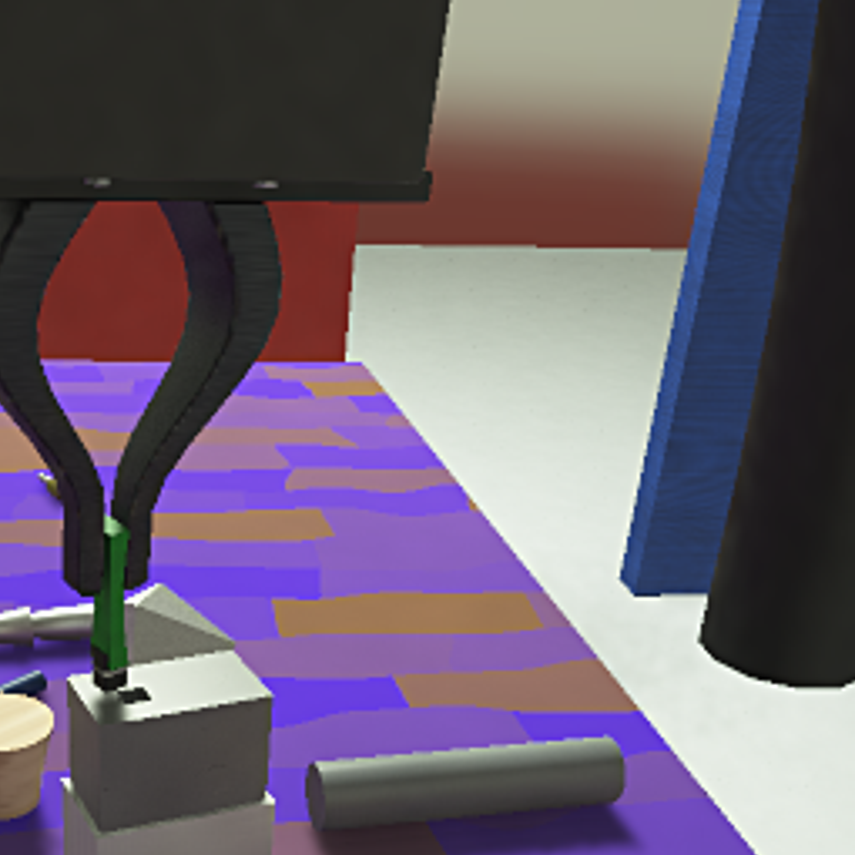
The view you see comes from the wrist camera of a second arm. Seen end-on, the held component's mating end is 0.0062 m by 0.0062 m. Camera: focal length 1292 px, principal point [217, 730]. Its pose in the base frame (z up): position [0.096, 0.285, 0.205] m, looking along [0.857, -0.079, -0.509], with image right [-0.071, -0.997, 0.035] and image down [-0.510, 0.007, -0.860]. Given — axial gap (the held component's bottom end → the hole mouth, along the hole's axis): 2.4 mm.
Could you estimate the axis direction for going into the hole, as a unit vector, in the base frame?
[0.00, 0.00, -1.00]
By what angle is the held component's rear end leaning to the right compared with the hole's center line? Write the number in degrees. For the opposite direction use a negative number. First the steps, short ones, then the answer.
Lower end at [109, 684]
30 mm back along its center line: [108, 567]
If it were straight, that would be at [108, 563]
The difference has a component of 0.6 px to the right
At about 4.63 px/mm, that's 0.6 / 4.63 = 0.1 mm
Its rear end leans asin(0.1 / 30) = 0° that way
Final answer: 0
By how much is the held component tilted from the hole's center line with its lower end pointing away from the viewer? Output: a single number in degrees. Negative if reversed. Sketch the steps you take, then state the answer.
Lower end at [109, 684]
30 mm back along its center line: [108, 567]
If it were straight, that would be at [108, 563]
The difference has a component of 3.8 px toward the viewer
At about 1.85 px/mm, that's 3.8 / 1.85 = 2.1 mm
Its rear end leans asin(2.1 / 30) = 4° that way, so its lower end points away from the viewer
Final answer: 4
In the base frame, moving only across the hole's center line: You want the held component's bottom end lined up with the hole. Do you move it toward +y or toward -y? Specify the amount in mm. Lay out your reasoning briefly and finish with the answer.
Move to the right ≈ 5.8 mm, along [-0.01, -1.00, 0.00]
Move away from the viewer ≈ -1.0 mm, along [1.00, -0.01, 0.00]
y: 5.8 × -1.0 + -1.0 × -0.01 = -5.8 mm
Final answer: -y, 5.8 mm
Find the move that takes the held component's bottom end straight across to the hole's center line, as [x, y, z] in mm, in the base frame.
[-1.1, -5.8, 0.0]
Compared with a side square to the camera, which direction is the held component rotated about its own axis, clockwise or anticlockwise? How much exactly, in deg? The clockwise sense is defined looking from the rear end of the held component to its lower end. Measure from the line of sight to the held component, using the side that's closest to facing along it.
Can't tell exactly from this view: probably between 17 degrees clockwise and 40 degrees anticlockwise. A closer look or another angle would help.
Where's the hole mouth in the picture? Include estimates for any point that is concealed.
[134, 695]
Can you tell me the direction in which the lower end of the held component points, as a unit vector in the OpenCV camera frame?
[-0.04, 0.82, 0.57]
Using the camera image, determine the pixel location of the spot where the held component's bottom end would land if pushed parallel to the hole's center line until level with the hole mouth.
[109, 693]
